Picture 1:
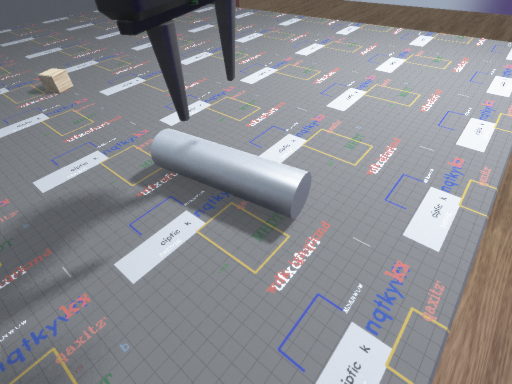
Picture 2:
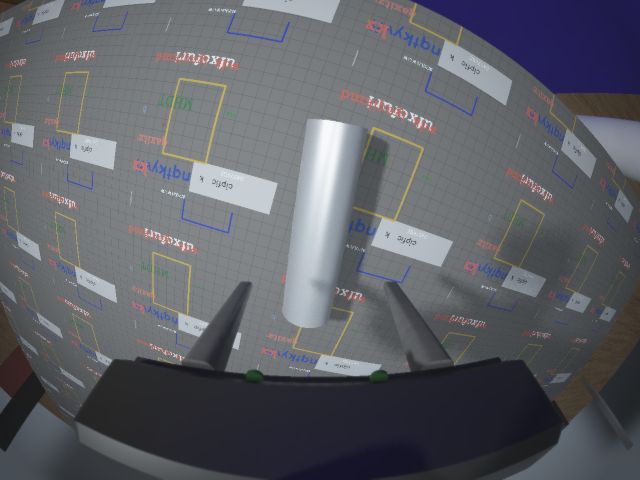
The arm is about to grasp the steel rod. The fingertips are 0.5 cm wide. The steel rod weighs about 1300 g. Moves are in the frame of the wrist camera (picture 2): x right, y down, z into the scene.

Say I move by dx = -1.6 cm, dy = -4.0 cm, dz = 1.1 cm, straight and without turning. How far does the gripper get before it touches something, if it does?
All the way

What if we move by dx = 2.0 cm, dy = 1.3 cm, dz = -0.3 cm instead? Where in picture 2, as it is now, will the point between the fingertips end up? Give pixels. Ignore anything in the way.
[360, 312]

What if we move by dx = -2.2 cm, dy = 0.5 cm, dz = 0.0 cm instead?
[272, 295]
